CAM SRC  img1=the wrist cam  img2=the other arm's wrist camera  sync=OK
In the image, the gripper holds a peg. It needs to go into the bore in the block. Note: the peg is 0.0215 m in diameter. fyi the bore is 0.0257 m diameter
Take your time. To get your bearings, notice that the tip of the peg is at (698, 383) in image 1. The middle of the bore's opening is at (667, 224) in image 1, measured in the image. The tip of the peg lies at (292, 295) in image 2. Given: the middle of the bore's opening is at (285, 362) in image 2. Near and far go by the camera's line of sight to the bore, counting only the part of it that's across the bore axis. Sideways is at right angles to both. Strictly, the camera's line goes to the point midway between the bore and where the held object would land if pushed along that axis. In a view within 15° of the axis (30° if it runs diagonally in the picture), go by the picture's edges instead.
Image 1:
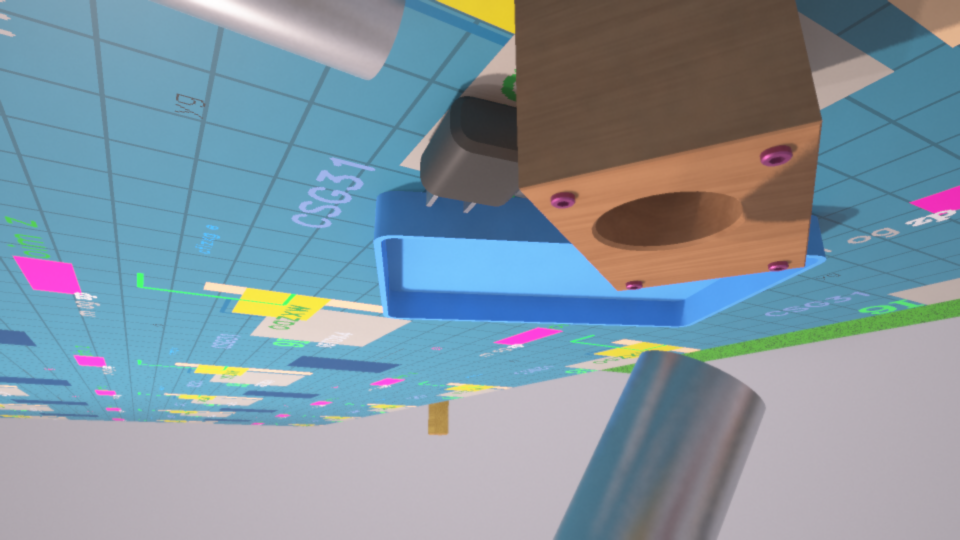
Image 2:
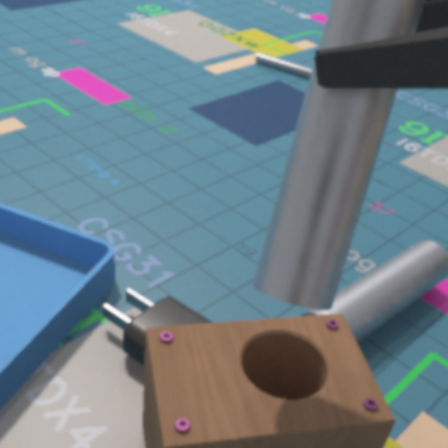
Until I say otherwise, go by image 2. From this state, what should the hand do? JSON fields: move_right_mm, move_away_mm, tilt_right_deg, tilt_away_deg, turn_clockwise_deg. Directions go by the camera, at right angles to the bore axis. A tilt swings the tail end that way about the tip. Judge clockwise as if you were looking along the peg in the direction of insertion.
{"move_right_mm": 2.5, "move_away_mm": 3.2, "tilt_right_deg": -3, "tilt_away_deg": -30, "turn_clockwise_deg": 0}
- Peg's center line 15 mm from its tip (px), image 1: (664, 464)
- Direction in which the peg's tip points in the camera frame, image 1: [0.49, -0.81, 0.32]
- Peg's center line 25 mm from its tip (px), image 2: (318, 202)
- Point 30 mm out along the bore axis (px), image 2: (304, 286)
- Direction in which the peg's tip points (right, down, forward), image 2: [-0.26, 0.95, 0.15]
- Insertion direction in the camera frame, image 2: [-0.11, 0.78, 0.61]
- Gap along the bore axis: 28 mm
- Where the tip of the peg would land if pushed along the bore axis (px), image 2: (274, 368)
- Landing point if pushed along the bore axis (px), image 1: (679, 230)
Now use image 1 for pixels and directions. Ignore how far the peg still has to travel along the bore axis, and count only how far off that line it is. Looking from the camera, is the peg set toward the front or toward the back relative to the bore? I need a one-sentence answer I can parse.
It is set toward the back.
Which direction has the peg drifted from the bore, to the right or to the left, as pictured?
It has drifted to the right.
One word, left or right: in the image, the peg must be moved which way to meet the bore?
left
